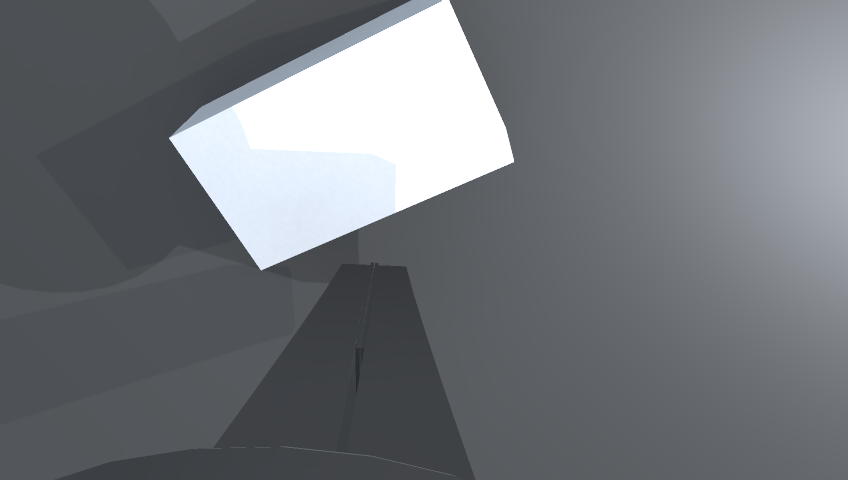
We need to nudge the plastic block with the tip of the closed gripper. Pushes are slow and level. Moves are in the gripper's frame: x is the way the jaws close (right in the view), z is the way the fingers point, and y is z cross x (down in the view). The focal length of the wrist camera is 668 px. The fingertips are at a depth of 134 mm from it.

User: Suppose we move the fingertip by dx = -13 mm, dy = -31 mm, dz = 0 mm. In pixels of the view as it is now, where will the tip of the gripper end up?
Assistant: (303, 152)

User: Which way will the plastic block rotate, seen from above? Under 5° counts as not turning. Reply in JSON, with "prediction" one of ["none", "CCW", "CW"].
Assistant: {"prediction": "CW"}
